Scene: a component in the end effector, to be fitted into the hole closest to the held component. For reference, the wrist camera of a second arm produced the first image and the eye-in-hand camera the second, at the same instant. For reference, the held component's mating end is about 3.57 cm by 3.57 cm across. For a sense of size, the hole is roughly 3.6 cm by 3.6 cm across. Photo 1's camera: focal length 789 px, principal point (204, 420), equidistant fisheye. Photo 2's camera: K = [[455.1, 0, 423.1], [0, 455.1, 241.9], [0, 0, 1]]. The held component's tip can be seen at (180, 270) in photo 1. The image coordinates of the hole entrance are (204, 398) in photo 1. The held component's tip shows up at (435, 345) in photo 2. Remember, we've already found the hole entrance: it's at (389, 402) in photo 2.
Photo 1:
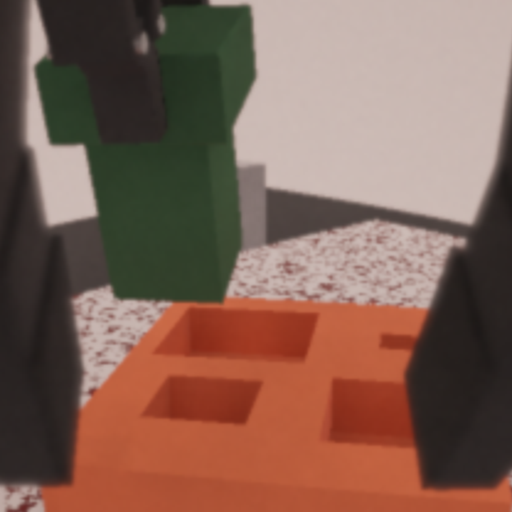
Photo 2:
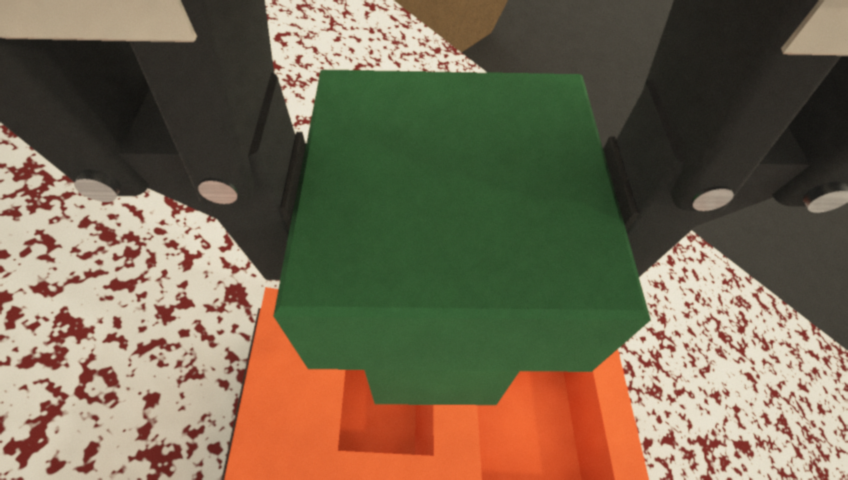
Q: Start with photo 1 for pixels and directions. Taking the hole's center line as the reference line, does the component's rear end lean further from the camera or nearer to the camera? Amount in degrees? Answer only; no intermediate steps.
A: 18° nearer
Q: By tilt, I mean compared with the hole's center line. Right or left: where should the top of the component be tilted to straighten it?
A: right
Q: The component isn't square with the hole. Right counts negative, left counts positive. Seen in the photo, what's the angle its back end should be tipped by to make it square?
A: -4°
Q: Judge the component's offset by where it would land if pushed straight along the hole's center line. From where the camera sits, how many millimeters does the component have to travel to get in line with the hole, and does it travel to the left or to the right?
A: 6.3 mm, to the right
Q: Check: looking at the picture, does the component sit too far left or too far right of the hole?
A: Too far left
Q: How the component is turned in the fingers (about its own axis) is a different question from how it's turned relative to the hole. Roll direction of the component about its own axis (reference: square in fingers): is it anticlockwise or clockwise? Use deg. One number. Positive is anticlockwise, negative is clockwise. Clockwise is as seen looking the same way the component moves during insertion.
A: 0
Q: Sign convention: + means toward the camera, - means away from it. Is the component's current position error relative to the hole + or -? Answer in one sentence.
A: The error is -.
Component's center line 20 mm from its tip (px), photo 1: (173, 218)
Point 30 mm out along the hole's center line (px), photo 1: (201, 316)
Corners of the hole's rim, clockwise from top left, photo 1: (168, 374), (263, 381), (245, 424), (139, 416)
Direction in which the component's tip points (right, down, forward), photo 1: [0.09, 0.71, 0.70]
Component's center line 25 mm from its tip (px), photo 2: (439, 314)
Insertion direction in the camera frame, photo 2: [-0.33, 0.51, 0.79]
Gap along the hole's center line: 45.4 mm
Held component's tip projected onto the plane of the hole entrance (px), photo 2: (394, 384)
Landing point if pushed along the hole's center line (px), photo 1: (186, 394)
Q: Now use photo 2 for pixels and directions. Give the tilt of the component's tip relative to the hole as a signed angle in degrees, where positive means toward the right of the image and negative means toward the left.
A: +18°
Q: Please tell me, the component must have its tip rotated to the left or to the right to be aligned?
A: To the left.
